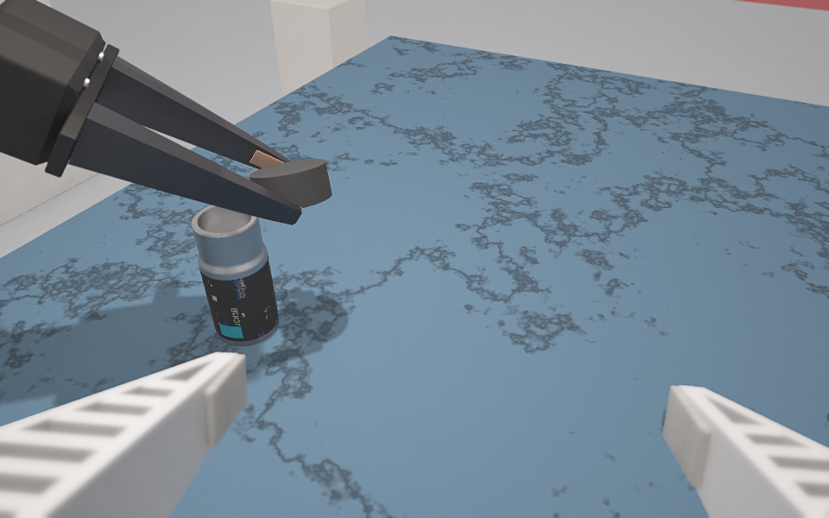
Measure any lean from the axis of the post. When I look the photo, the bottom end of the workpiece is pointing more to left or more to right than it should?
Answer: right
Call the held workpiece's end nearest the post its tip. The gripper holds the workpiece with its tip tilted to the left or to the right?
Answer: The tip is tilted to the right.
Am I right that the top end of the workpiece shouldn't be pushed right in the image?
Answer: No
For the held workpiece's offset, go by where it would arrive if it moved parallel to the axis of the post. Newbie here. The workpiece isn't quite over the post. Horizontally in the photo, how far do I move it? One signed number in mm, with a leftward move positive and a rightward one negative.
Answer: +37.6 mm
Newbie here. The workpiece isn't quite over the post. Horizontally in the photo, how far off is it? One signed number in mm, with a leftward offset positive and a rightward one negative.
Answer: -37.6 mm
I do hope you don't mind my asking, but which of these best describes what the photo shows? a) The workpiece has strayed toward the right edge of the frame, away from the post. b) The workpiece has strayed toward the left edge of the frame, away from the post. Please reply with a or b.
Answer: a
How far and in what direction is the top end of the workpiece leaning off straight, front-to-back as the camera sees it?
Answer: 18.9° away from the camera
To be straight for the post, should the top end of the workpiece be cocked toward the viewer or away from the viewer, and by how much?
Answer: Toward the viewer, 18.9°
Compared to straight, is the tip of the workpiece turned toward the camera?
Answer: Yes
